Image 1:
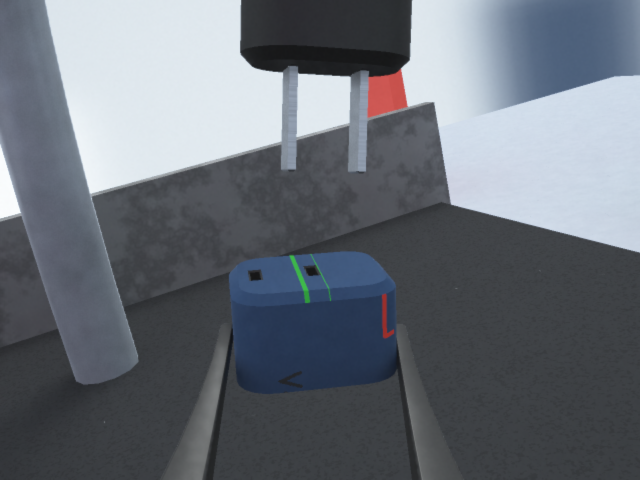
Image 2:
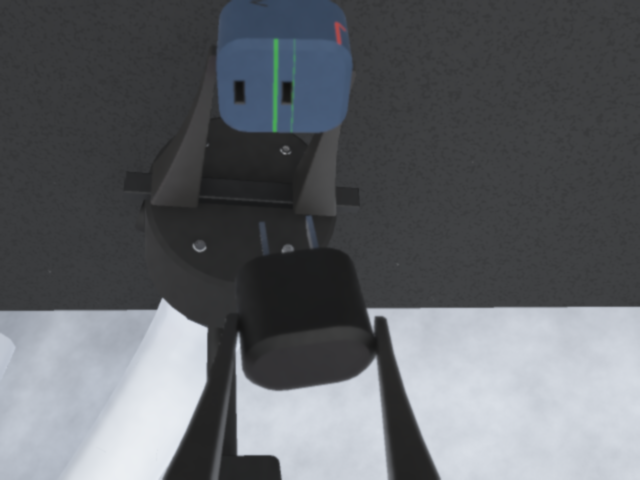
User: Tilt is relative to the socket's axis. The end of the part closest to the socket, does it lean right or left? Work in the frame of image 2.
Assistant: It leans left.
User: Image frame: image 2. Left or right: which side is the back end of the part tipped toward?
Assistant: Right
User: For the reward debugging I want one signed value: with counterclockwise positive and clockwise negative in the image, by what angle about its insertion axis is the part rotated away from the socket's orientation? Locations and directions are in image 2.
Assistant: 5°
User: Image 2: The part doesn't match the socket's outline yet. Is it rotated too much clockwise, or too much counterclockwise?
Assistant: It's rotated too much counterclockwise.
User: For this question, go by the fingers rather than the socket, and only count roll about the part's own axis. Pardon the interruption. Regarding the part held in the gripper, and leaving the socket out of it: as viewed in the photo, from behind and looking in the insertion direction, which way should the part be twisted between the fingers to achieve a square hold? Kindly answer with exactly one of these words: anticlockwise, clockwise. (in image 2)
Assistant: clockwise
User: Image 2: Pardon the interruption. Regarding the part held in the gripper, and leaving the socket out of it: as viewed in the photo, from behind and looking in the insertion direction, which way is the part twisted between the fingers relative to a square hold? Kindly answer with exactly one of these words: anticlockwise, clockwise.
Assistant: anticlockwise
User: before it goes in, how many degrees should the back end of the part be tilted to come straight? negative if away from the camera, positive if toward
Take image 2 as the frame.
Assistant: -9°
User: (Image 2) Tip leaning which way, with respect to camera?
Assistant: Away from the camera.
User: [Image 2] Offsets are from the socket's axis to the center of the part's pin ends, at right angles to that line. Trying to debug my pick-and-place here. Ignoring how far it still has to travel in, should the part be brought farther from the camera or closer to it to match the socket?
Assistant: Closer
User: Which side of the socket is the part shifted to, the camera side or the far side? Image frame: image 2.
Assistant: The far side, 25.0 mm.
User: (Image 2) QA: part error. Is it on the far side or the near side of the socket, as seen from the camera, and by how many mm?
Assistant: Far side, 25.0 mm
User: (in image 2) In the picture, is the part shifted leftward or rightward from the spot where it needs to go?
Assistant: It's shifted rightward.
